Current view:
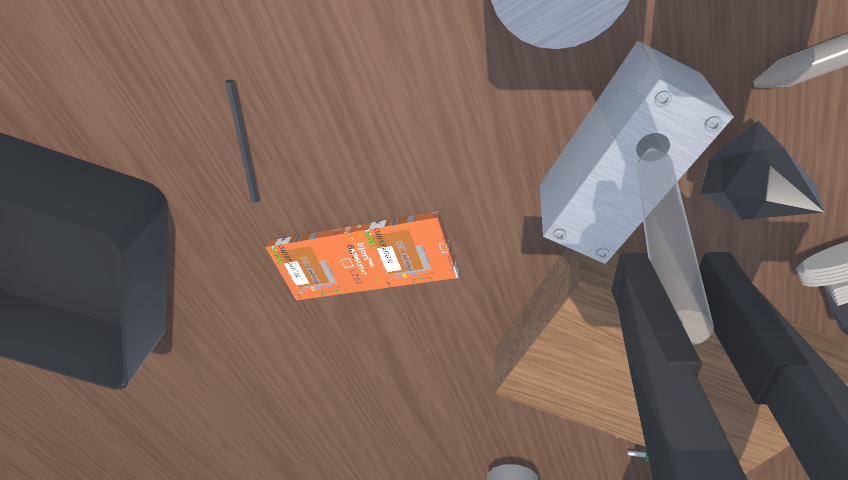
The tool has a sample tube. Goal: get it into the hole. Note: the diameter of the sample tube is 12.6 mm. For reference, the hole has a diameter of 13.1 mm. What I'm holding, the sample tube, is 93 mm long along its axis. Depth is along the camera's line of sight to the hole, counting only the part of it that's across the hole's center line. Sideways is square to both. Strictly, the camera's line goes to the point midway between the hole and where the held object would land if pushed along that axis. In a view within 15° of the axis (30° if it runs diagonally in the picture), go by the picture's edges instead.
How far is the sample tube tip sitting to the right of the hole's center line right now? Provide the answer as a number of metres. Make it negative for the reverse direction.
-0.0011

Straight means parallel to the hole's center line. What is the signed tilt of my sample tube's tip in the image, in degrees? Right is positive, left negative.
5°

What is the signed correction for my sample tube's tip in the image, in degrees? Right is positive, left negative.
-5°

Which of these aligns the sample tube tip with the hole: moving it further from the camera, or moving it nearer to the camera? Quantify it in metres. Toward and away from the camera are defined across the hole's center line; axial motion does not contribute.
0.0079 m further

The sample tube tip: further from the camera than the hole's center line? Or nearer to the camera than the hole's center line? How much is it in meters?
0.0079 m nearer

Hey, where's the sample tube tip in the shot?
(651, 151)

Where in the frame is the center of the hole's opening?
(652, 147)

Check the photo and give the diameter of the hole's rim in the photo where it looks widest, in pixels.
35

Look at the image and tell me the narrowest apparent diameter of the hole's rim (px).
27

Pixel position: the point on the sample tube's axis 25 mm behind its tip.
(658, 185)

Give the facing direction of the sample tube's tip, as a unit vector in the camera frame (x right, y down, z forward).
[0.22, -0.60, 0.77]

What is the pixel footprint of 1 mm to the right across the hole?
2.7

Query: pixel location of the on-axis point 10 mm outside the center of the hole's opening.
(657, 159)

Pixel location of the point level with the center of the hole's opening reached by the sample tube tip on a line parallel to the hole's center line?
(643, 133)
